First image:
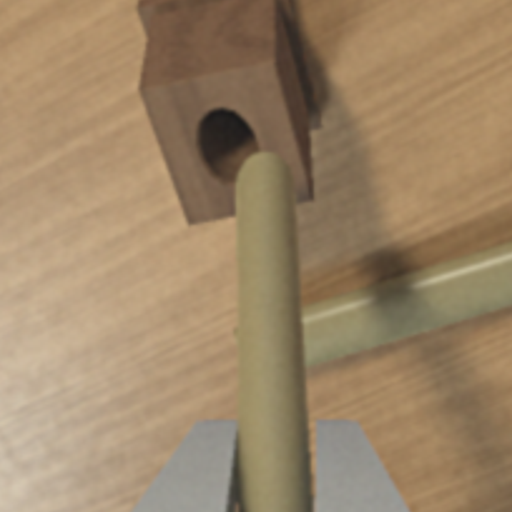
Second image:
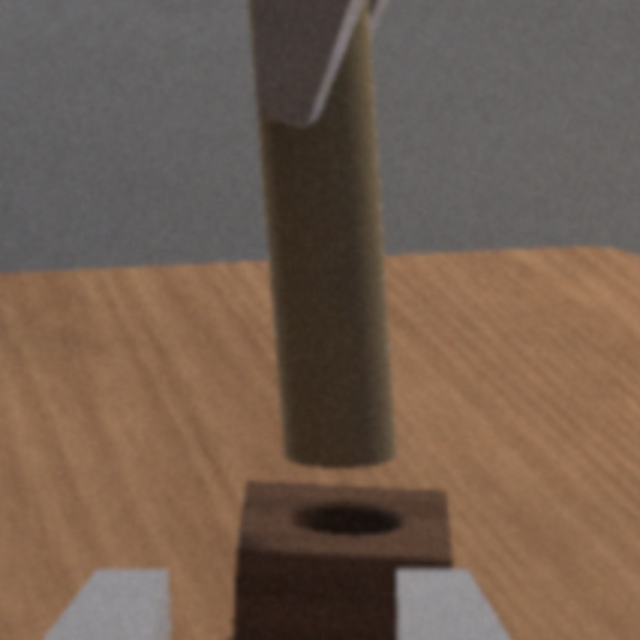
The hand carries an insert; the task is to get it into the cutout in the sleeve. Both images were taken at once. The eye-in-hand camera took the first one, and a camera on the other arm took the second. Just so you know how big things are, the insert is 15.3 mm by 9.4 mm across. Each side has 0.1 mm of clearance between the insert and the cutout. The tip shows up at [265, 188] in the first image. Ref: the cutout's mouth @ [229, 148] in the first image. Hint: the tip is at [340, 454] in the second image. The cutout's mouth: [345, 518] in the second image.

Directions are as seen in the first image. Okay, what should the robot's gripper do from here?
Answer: Swing the insert's rear end 6° to the near side, pivoting on its tip. Twist it 13° counterclockwise, as seen from its rear end. Shift the insert 6 mm left. Then push it straight in.
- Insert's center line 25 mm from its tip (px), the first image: [269, 303]
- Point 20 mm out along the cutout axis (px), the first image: [226, 219]
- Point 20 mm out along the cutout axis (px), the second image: [353, 382]
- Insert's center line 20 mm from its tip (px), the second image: [329, 312]
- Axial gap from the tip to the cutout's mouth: 12 mm
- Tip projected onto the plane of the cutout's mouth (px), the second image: [335, 536]
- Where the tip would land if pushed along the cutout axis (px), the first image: [265, 147]
